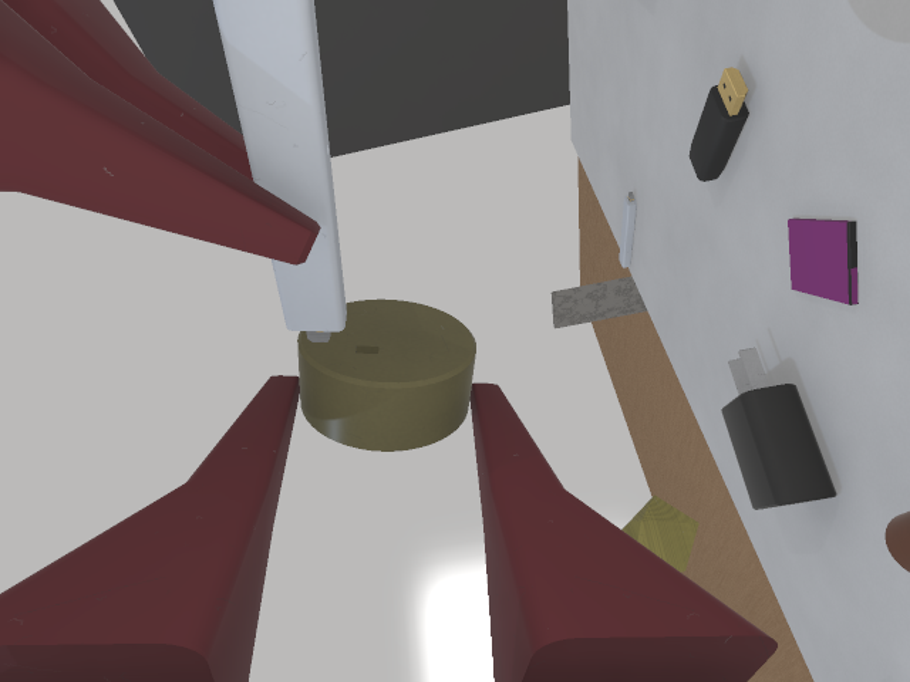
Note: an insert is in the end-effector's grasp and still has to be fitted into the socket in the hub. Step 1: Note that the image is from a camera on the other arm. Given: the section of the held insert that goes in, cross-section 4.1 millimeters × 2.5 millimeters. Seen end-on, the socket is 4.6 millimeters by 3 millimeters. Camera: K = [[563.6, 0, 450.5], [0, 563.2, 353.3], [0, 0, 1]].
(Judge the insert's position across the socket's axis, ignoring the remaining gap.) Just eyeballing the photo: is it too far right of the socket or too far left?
It's too far left.

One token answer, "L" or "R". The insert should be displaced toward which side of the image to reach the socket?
R

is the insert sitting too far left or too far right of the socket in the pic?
too far left

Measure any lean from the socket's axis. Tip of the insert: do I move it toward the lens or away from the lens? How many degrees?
Toward the lens, 18.5°

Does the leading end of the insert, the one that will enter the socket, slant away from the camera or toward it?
away

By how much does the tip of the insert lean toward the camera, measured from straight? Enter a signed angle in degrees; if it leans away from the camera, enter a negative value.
-18.5°

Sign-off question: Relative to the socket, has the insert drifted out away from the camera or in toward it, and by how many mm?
In toward the camera, 3.8 mm

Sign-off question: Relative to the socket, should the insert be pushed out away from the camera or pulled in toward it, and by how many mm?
Out away from the camera, 3.8 mm

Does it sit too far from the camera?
No.

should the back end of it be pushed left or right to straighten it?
right

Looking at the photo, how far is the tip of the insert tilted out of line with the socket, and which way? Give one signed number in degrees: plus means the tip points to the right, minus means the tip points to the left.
4.3°
